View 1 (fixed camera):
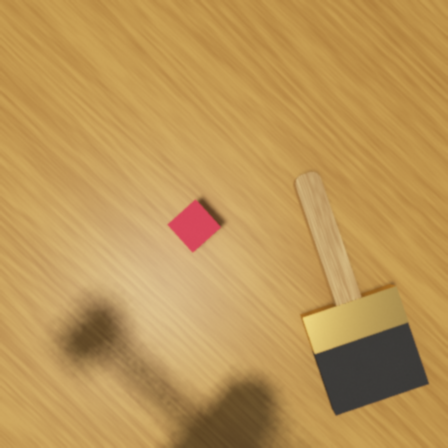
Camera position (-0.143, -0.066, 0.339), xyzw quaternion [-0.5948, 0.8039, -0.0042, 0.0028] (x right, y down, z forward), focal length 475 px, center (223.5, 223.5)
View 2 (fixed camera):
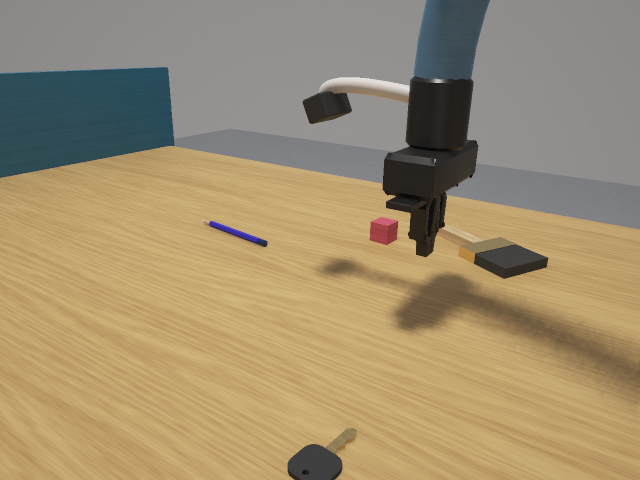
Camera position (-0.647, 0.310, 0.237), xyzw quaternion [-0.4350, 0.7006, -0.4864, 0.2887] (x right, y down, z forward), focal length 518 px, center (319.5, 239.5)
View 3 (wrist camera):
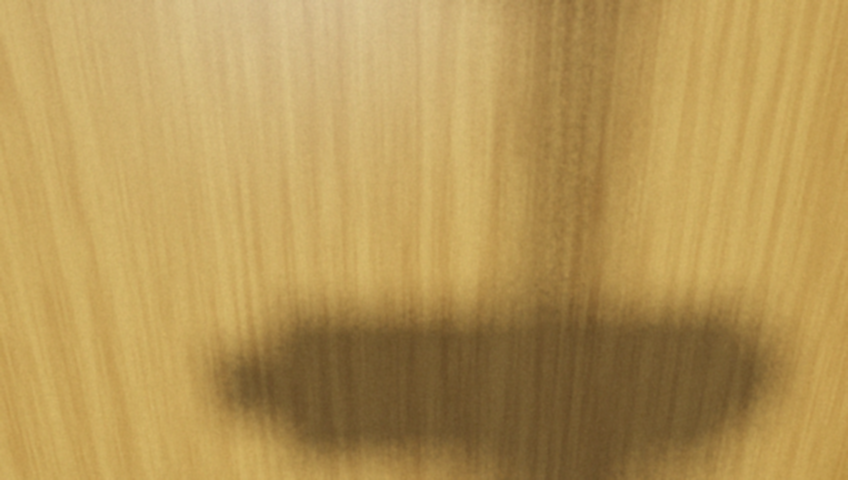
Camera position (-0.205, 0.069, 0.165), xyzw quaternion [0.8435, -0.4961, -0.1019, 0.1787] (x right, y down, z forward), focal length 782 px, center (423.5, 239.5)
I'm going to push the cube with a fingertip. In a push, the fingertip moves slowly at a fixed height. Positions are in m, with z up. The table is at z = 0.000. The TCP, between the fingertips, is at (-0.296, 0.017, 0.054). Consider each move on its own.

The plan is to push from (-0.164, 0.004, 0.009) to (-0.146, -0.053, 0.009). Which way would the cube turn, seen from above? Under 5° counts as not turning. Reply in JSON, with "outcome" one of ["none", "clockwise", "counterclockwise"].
{"outcome": "counterclockwise"}

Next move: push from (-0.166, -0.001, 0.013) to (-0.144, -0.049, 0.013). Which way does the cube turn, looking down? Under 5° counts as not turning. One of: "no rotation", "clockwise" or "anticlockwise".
anticlockwise
